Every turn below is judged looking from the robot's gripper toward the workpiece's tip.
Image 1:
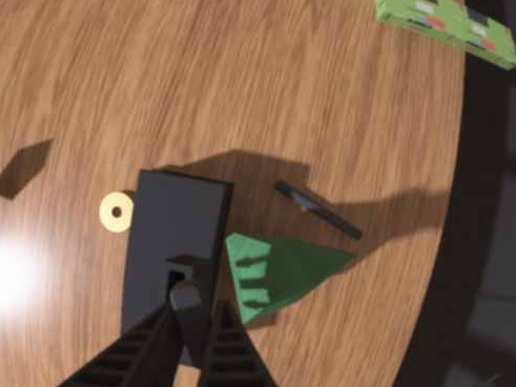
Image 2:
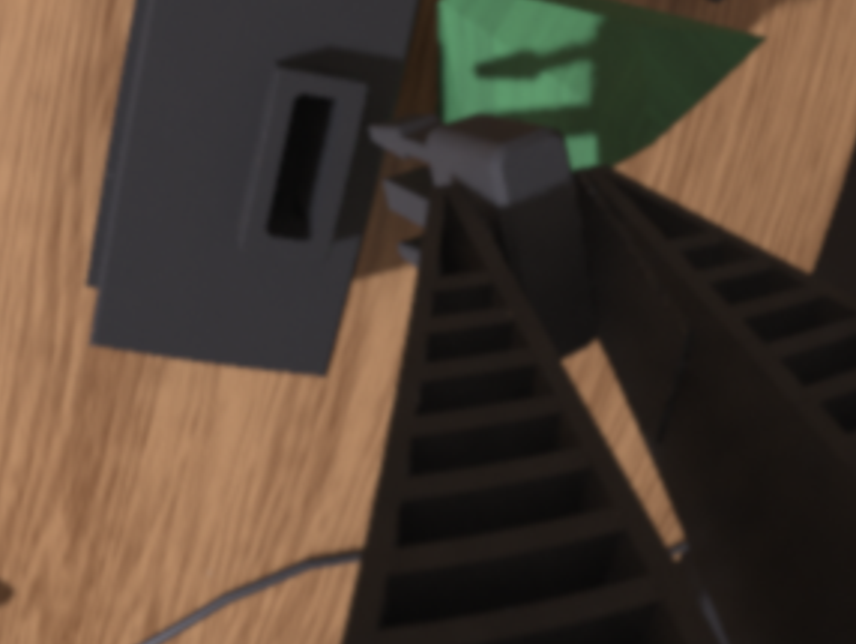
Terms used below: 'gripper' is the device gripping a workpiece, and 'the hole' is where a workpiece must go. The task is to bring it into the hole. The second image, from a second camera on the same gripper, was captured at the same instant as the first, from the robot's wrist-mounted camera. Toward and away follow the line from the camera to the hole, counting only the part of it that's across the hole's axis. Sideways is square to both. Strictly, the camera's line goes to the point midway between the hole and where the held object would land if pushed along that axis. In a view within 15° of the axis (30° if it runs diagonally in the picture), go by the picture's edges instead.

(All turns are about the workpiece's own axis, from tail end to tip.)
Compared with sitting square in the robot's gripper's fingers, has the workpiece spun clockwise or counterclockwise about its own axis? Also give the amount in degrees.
Counterclockwise, 11°
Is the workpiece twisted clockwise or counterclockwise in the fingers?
Counterclockwise
